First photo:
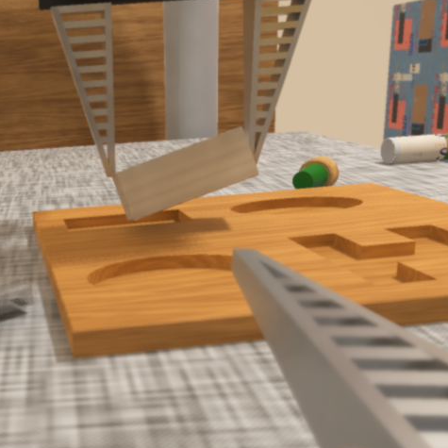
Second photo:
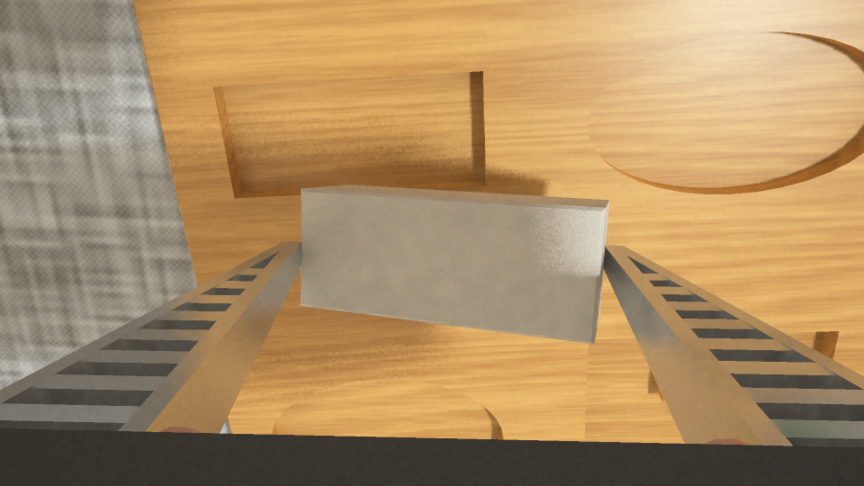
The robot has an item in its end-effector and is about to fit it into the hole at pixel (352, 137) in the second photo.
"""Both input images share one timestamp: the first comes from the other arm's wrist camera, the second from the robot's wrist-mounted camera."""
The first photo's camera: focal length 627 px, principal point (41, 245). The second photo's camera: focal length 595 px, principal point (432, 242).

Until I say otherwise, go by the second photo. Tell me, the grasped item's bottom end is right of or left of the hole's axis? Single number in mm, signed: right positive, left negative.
29.9

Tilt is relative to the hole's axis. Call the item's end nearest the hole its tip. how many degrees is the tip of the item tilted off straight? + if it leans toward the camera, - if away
-10°

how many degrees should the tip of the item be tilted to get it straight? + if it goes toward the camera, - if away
+10°

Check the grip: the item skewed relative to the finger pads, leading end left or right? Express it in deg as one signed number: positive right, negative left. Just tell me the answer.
16

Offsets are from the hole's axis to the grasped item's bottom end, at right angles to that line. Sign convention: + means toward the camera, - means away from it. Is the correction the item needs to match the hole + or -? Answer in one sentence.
The correction is +.

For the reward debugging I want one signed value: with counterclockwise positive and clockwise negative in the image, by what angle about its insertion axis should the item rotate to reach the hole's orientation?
3°

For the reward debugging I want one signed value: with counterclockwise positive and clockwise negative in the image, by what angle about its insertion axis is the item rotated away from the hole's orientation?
-3°

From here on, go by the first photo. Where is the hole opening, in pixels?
(126, 219)

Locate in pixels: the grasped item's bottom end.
(190, 199)

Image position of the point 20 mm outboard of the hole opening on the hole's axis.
(125, 178)

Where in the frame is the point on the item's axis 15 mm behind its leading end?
(179, 167)

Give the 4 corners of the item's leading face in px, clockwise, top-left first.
(129, 220), (242, 178), (257, 175), (135, 220)

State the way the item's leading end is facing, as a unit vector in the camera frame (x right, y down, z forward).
[0.35, 0.94, 0.03]

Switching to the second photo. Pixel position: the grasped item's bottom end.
(468, 245)

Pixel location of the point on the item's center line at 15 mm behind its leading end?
(448, 256)

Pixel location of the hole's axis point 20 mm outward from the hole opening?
(336, 159)

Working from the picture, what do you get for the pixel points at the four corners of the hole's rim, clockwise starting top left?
(213, 86), (483, 71), (486, 186), (234, 198)

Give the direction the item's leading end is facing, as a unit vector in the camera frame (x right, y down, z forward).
[0.31, -0.13, 0.94]

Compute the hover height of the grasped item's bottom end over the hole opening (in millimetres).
12.2

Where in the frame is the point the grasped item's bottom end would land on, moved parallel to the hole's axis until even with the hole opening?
(467, 226)

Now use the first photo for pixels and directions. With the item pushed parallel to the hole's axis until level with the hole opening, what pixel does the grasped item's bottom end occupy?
(191, 225)

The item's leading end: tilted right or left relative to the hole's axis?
right

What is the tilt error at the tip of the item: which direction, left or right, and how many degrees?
Right, 19°
